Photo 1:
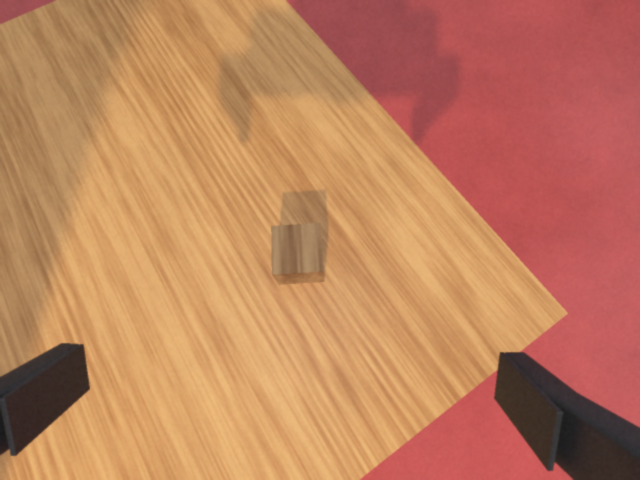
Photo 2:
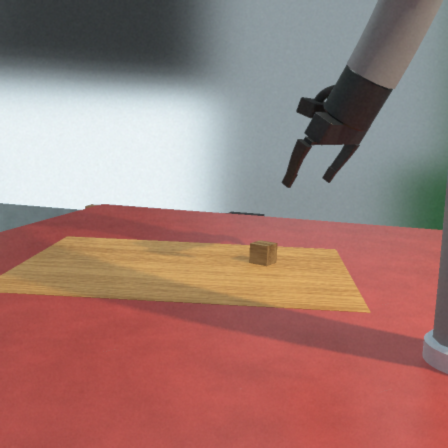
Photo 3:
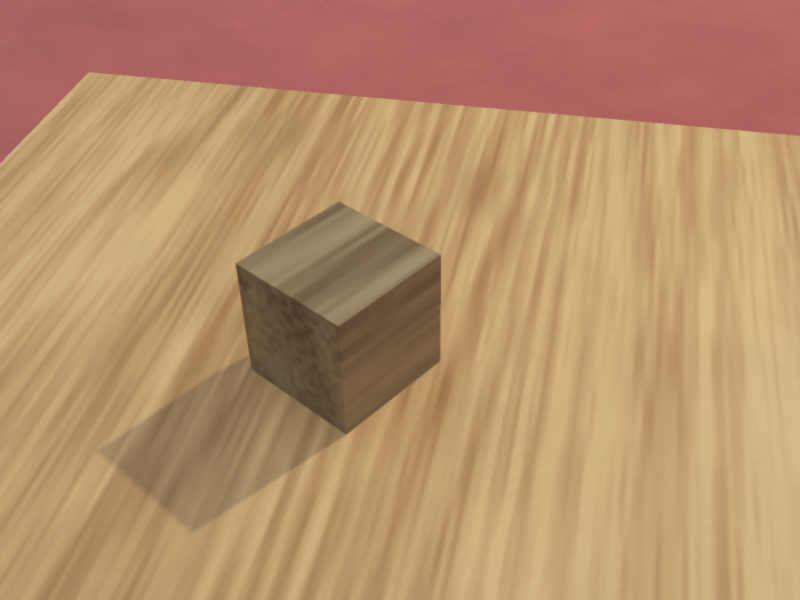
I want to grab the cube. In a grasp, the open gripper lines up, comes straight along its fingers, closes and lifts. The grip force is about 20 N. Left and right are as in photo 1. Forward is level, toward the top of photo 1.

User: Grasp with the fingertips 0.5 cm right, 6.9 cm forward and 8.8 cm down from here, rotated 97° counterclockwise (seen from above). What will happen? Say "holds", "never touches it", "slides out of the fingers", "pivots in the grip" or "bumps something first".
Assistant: never touches it
